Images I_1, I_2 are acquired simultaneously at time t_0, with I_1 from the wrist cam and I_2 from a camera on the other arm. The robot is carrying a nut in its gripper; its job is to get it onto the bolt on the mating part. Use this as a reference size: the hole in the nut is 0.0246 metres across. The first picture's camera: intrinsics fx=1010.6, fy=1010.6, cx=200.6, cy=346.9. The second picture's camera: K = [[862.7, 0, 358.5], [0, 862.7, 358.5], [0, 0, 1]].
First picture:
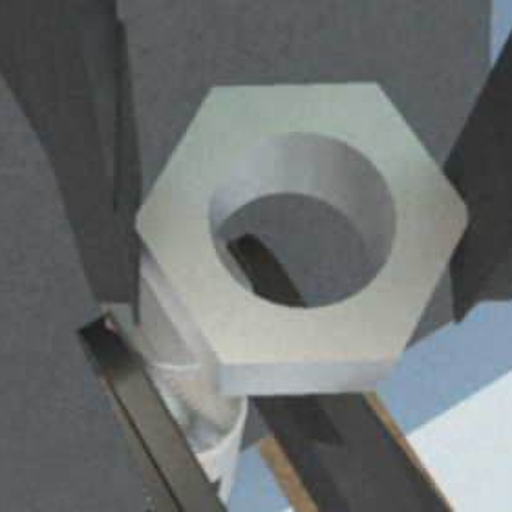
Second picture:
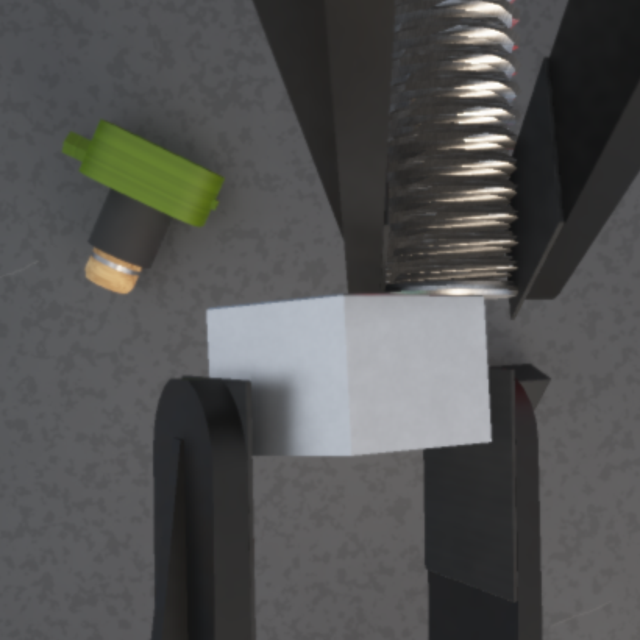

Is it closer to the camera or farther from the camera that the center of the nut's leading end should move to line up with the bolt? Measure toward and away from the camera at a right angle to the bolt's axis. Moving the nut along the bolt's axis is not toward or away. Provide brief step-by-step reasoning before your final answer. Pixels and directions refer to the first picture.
The first picture: leading end at [288, 268], bolt at [181, 296]
The second picture: leading end at [346, 307], bolt at [446, 297]
Let g be the gap along the axis, d the offset away from the first picture's camera, and s the offset to the right in the first picture
s ≈ 15.6 mm
In the first picture it looks 3.6 mm out along the axis: 0.35 g + 0.93 d - 0.14 s = 3.6
In the second picture it looks 1.2 mm out along the axis: 1.0 g + 0.03 d - 0.03 s = 1.2
Solving: g = 1.5 mm, d = 5.7 mm
Answer: Closer

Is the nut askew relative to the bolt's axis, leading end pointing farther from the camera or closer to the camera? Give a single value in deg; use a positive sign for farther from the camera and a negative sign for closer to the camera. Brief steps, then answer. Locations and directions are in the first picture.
If it were straight, the nut would be seen about 23° from end-on
It's seen about 19° from end-on
Its rear end leans 23 - 19 = 4° closer to the camera, so its leading end points farther from the camera
Answer: 4
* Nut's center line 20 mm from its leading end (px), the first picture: [302, 219]
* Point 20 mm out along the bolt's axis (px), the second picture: [448, 424]
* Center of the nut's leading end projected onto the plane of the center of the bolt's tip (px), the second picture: [346, 297]
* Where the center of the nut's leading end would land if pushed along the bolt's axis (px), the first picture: [287, 272]

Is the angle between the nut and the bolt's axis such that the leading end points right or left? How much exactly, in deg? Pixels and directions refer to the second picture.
Left, 2°
